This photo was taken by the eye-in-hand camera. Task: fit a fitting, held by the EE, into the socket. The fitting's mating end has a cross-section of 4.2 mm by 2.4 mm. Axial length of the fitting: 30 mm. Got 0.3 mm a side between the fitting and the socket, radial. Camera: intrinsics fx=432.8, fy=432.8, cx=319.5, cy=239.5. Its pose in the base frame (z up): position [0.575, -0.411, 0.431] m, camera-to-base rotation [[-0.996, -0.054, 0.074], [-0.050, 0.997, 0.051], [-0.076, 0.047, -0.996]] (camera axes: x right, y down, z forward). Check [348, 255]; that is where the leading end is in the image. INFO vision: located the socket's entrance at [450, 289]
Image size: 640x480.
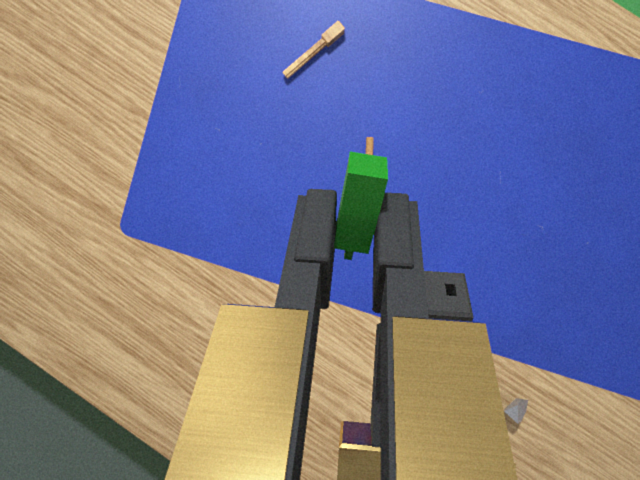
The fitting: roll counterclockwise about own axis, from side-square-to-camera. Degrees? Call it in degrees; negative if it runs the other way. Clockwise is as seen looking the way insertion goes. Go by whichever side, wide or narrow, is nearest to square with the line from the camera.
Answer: 6
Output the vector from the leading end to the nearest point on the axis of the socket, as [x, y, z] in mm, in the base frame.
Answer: [-31.3, 0.6, 0.8]
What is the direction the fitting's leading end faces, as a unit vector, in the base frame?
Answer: [0.13, 0.81, -0.58]
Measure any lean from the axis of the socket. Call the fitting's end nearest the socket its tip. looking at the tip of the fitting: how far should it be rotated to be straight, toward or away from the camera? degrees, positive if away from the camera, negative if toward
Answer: +5°
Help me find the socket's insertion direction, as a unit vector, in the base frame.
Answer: [0.00, 0.77, -0.64]
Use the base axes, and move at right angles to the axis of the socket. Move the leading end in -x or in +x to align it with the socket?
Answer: -x
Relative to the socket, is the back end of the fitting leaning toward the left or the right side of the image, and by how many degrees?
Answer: Toward the right side, 7 degrees
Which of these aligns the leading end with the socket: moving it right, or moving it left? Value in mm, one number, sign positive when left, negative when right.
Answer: -31.1
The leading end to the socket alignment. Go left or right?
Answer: Right
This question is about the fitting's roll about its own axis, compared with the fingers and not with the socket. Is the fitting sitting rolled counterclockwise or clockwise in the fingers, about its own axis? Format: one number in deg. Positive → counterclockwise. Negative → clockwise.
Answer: 0
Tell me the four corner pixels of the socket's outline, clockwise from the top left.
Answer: [445, 283], [454, 284], [456, 295], [446, 295]
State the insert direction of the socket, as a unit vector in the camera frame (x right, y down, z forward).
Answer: [0.01, 0.74, 0.67]
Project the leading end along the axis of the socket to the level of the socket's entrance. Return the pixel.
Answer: [346, 280]
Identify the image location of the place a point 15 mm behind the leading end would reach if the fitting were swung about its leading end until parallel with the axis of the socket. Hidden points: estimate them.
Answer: [349, 215]
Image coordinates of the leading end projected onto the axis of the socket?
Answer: [458, 264]
